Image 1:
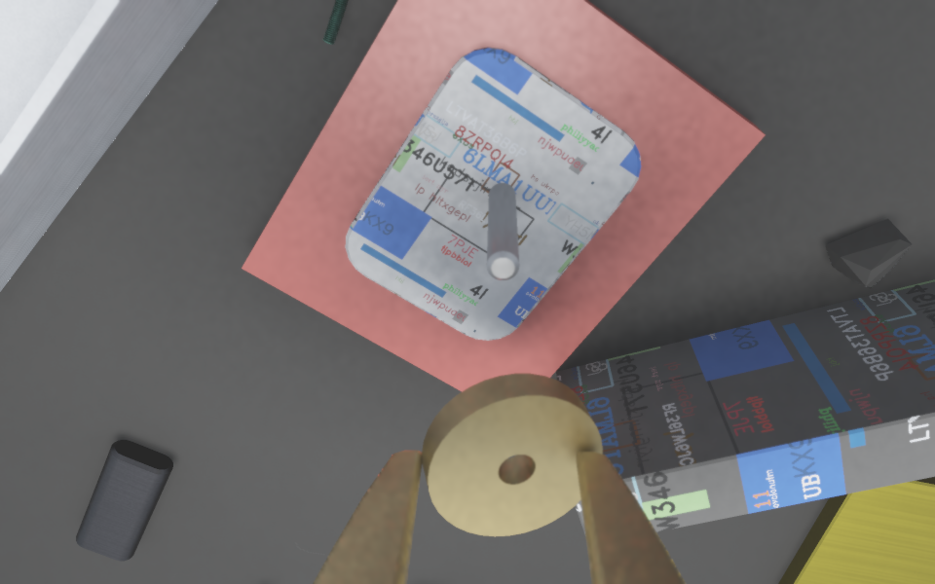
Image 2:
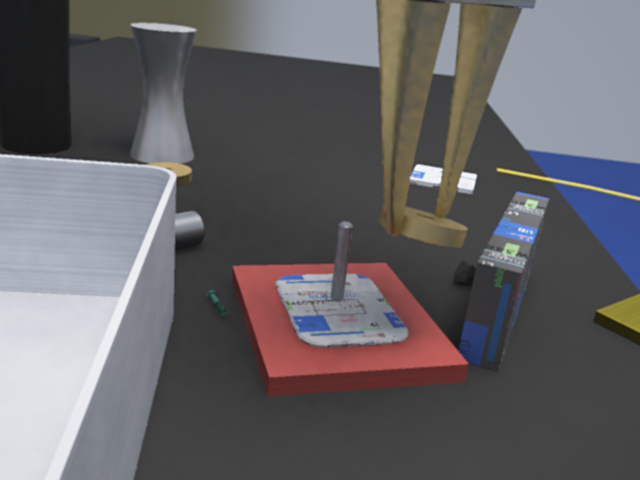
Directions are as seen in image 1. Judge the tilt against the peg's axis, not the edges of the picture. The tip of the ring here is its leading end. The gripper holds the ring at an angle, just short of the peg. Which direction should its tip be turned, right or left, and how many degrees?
Right, 14 degrees

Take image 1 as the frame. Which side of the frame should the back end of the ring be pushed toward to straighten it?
Left

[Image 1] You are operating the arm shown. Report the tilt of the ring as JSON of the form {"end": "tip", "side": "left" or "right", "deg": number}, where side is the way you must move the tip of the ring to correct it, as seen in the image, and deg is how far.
{"end": "tip", "side": "right", "deg": 14}

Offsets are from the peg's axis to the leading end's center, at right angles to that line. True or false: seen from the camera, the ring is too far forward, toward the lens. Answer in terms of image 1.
False

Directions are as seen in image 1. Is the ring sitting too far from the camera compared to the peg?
Yes
